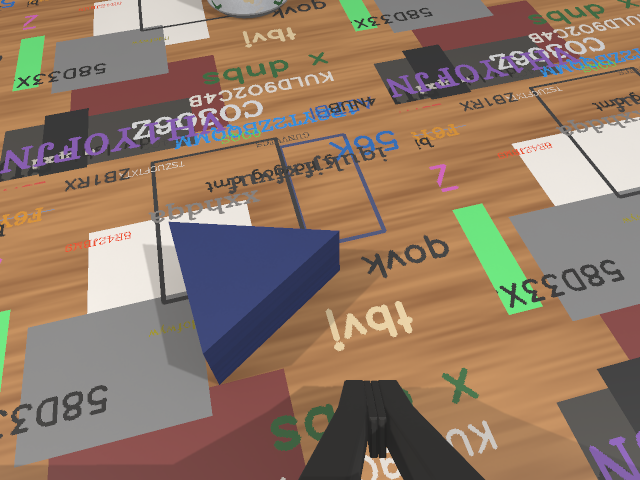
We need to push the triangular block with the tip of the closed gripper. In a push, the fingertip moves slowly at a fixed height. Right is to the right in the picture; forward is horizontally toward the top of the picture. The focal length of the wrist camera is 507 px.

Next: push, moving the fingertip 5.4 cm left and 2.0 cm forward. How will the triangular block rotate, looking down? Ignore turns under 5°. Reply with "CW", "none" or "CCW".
CW

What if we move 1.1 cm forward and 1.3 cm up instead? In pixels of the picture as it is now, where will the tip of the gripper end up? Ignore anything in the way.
[370, 343]

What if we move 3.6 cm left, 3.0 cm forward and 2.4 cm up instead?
[246, 269]

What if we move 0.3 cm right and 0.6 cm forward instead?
[380, 377]

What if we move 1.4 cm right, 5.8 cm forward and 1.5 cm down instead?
[395, 261]

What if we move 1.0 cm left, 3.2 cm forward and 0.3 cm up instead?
[333, 297]

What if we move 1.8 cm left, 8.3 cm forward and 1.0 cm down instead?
[312, 203]
